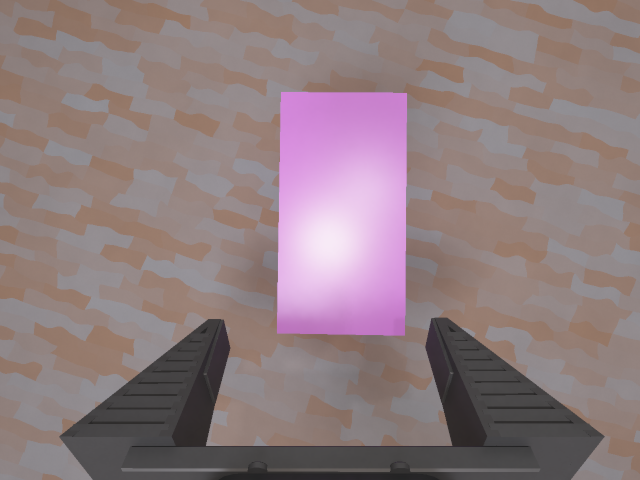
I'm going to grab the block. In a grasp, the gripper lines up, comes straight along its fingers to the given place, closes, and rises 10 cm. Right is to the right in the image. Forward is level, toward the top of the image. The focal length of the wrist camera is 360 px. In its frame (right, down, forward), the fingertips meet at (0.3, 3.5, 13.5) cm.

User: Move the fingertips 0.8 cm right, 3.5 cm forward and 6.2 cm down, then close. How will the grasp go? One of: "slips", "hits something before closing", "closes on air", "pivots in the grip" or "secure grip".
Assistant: secure grip

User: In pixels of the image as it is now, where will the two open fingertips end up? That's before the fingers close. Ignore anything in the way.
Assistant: (273, 242) and (410, 241)

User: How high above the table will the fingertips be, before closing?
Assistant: 4.1 cm
